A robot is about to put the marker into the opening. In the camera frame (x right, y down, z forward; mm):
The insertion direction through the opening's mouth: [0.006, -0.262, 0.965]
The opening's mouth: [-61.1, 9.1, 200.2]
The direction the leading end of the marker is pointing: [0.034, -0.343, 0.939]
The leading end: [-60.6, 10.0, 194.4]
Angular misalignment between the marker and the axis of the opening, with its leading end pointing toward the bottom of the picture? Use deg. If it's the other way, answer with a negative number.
-4.9
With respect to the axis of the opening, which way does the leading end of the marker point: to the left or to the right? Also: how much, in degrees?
right, 1.6 degrees
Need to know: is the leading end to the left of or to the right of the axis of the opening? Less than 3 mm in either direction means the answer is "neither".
neither
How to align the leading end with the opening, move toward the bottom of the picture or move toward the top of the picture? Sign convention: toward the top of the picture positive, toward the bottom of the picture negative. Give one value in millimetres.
-1
